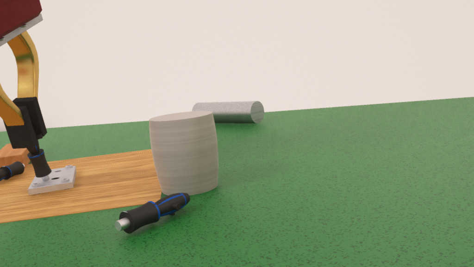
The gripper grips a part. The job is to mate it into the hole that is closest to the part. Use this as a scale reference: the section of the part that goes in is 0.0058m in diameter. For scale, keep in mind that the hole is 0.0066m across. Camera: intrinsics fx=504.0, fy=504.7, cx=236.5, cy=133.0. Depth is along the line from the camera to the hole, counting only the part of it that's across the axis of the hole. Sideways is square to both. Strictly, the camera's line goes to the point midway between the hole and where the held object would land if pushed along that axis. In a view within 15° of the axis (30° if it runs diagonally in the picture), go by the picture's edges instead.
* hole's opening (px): (55, 178)
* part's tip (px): (46, 179)
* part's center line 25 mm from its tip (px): (35, 153)
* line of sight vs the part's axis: 64.4°
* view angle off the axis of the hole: 78.8°
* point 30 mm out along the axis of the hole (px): (49, 142)

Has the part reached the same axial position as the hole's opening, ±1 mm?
yes
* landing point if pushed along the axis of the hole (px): (46, 180)
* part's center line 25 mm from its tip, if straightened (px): (41, 149)
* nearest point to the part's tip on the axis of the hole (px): (55, 177)

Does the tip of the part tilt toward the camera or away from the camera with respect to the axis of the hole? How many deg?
Can't tell exactly from this view: somewhere between 11.0° toward and 23.0° away. I'd look again from closer, or from another side.

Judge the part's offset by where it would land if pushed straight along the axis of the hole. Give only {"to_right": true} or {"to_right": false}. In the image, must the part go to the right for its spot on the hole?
{"to_right": true}

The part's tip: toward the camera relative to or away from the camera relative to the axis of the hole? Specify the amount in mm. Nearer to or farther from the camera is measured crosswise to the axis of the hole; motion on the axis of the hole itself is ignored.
Hard to tell from this view: somewhere between 8.0 mm toward and 10.0 mm away. A closer look or another angle would help.
